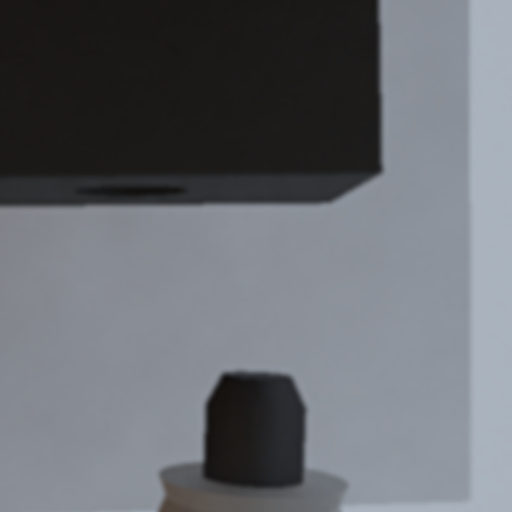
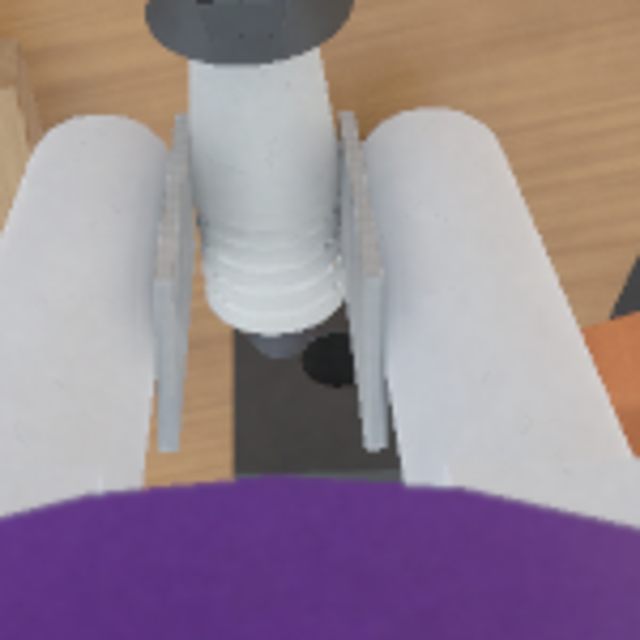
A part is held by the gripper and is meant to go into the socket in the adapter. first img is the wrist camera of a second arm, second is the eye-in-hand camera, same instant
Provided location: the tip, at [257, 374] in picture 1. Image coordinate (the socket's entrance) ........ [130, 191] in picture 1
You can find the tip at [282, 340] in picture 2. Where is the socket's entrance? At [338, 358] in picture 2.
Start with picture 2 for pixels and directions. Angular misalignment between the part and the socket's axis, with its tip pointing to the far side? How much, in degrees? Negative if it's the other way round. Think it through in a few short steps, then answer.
If it were straight, the part would be seen about 43° from end-on
It's seen about 46° from end-on
Its rear end leans 46 - 43 = 3° to the far side, so its tip points to the near side
=> -3
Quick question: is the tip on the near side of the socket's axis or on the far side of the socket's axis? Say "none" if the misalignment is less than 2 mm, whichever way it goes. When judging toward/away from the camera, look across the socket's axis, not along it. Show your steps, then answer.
Picture 2: tip at [282, 340], socket at [338, 358]
Picture 1: tip at [257, 374], socket at [130, 191]
Let g be the gap along the axis, d the offset away from picture 2's camera, and s the offset to the right in picture 2
s ≈ -5.2 mm
In picture 2 it looks 1.7 mm out along the axis: 0.67 g + 0.74 d + 0.01 s = 1.7
In picture 1 it looks 12.3 mm out along the axis: 0.99 g - 0.1 s = 12.3
Solving: g = 11.9 mm, d = -8.4 mm
=> near side
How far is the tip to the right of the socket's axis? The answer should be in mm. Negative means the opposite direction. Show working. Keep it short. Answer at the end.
Tip at [282, 340], socket at [338, 358]
Gap along the axis ≈ 11.8 mm
Pushed straight in, it lands at [285, 425]
Its miss has a component of 54.2 px left
Scale that way ≈ 10.41 px/mm
Offset = 54.2 / 10.41 = 5.2 mm
=> -5.2
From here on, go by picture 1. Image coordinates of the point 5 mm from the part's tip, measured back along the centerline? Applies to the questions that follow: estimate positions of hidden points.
[254, 449]
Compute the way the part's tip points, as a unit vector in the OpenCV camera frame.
[0.04, -1.00, 0.00]
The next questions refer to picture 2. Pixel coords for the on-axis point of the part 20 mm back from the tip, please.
[265, 170]
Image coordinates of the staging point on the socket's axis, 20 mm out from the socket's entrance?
[335, 209]
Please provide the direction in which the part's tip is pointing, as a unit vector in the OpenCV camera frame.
[0.09, 0.79, 0.61]
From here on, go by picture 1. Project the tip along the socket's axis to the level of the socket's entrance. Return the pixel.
[254, 198]
